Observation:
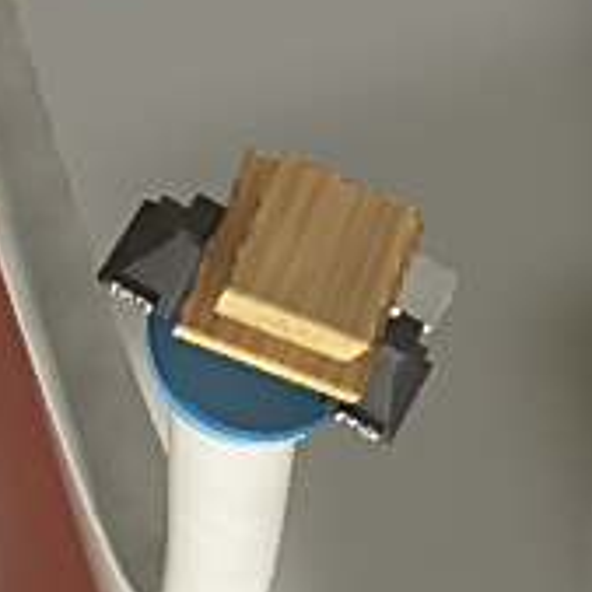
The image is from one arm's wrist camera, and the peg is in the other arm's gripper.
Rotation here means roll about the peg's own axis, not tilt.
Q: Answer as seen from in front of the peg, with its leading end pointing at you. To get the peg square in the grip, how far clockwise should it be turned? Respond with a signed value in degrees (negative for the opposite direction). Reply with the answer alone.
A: 9
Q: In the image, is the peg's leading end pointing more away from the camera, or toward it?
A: Toward
